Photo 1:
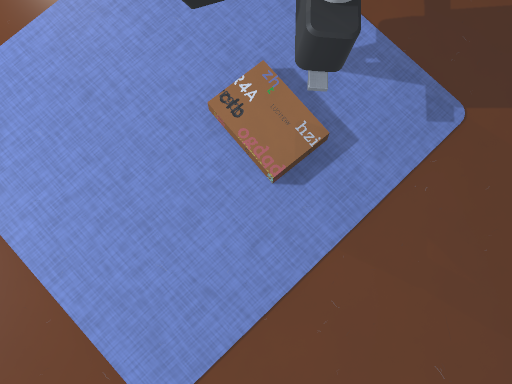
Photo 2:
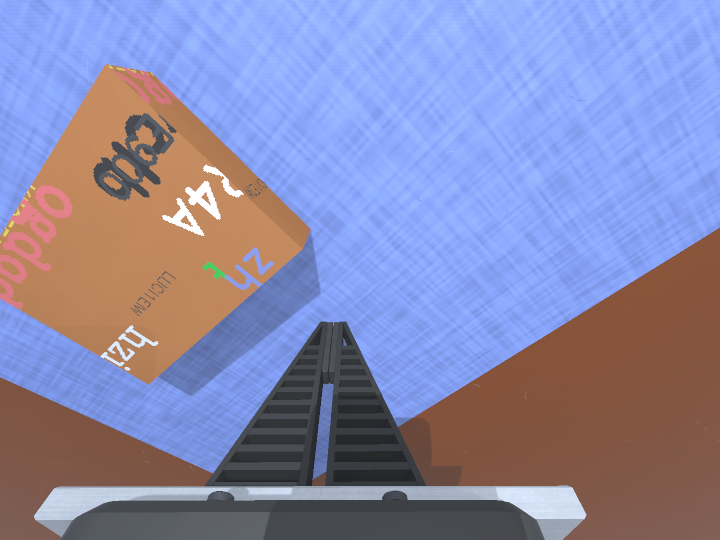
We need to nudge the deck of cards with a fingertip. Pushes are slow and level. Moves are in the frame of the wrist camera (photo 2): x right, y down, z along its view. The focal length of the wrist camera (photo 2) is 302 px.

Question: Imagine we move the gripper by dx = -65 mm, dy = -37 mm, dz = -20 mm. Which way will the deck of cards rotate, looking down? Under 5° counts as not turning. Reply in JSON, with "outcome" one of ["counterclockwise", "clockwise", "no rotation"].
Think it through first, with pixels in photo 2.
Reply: The push goes from (333, 328) to (129, 227).
In photo 2, it goes mostly left.
The center of mass is at (149, 254).
The push's line passes above the center of mass.
Pushing left, above the center of mass, turns it counterclockwise.
Answer: {"outcome": "counterclockwise"}
